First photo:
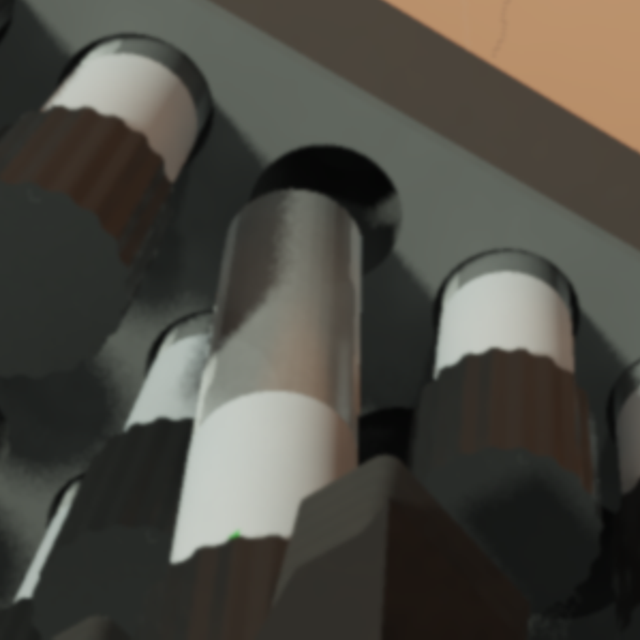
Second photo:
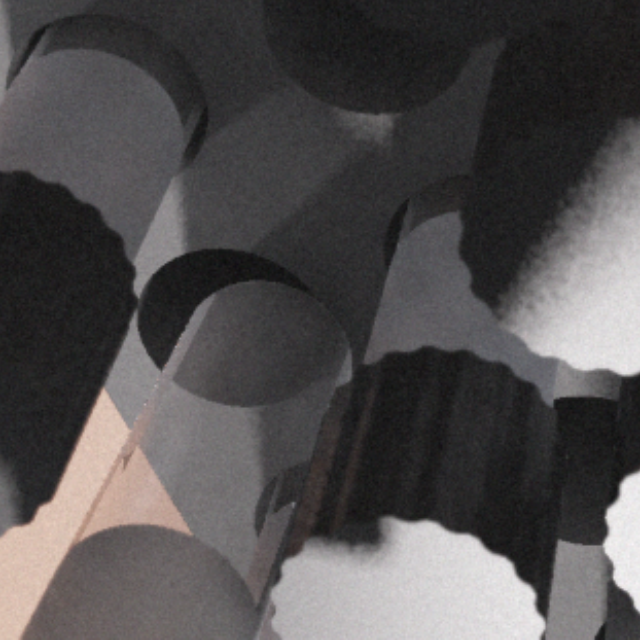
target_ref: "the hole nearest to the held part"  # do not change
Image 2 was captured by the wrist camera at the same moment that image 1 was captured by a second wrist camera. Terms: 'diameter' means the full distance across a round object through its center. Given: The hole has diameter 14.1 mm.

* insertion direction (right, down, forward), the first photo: [-0.06, -0.30, 0.95]
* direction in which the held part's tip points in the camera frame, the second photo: [0.12, -0.35, 0.93]
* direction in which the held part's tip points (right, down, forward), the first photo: [-0.14, -0.40, 0.90]
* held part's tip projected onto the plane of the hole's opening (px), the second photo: [276, 333]
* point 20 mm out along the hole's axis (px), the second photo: [160, 520]
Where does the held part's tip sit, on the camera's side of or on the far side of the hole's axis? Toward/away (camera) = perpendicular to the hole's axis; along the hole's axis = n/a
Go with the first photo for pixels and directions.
far side
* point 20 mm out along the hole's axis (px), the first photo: [295, 317]
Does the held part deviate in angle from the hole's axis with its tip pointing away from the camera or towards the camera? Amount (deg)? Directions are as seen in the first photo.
towards, 4.8°
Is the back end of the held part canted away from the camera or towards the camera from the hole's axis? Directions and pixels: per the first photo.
away
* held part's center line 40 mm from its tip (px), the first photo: [265, 549]
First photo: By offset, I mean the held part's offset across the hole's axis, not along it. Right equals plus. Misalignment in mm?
-2.0 mm
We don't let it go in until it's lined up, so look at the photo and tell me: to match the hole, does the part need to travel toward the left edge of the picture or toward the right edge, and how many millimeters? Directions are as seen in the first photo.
Toward the right edge, 2.0 mm
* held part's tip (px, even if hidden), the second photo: [270, 351]
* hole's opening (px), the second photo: [232, 329]
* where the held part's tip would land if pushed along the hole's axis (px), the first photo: [297, 232]
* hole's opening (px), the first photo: [325, 214]
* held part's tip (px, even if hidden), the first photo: [294, 242]
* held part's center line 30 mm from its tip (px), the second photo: [155, 610]
